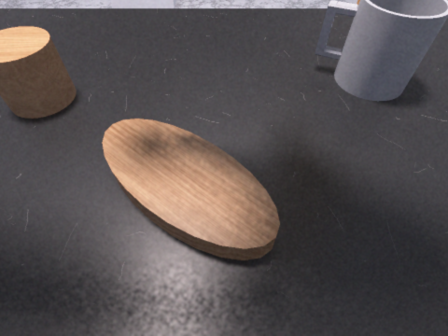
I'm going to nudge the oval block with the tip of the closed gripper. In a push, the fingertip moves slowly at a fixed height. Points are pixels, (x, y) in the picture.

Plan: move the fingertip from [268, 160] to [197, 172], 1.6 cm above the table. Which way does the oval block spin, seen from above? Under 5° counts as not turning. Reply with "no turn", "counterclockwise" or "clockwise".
no turn
